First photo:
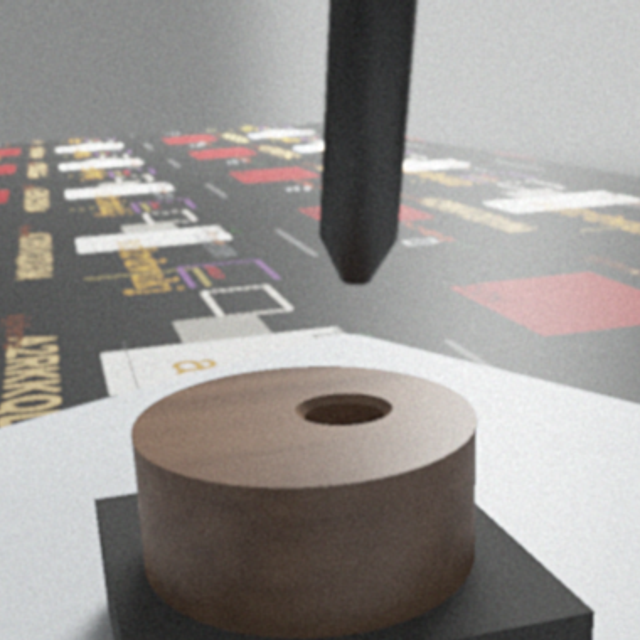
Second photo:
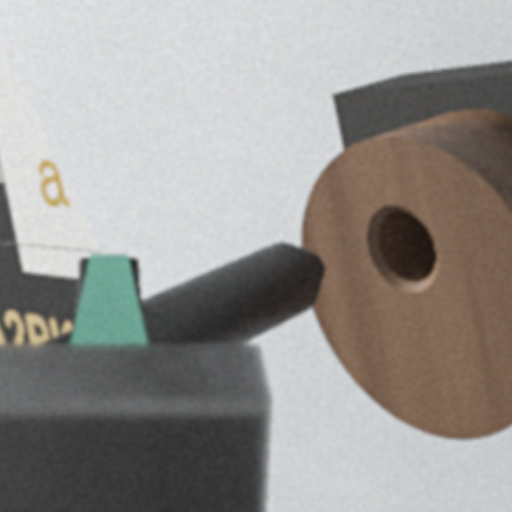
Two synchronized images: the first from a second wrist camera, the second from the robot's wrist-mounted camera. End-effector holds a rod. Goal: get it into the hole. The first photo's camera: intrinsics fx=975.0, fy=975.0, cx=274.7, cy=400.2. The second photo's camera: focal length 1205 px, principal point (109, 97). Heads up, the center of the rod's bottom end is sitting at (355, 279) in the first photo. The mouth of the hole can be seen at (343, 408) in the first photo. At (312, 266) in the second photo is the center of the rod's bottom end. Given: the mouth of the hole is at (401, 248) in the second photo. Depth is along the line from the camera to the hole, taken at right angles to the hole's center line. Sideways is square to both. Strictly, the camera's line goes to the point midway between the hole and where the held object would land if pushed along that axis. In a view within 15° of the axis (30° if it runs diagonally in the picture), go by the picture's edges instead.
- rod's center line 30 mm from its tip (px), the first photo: (369, 55)
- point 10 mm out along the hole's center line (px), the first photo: (341, 342)
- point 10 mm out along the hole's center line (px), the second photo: (358, 266)
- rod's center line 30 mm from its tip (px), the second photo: (185, 326)
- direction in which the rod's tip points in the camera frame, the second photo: [0.67, -0.16, 0.72]
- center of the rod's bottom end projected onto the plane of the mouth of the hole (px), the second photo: (396, 233)
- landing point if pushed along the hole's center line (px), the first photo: (359, 405)
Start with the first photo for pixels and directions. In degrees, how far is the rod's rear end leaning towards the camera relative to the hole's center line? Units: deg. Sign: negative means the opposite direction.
+11
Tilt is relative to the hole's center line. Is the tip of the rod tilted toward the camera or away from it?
away
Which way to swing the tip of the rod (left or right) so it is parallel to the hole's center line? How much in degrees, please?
right, 5 degrees
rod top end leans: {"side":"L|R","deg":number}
{"side":"R","deg":5}
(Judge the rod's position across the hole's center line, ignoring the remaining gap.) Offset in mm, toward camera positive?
-1.2 mm
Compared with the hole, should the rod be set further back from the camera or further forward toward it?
Further forward
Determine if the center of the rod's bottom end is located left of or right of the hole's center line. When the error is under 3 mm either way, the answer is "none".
none
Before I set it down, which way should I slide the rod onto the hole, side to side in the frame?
Left
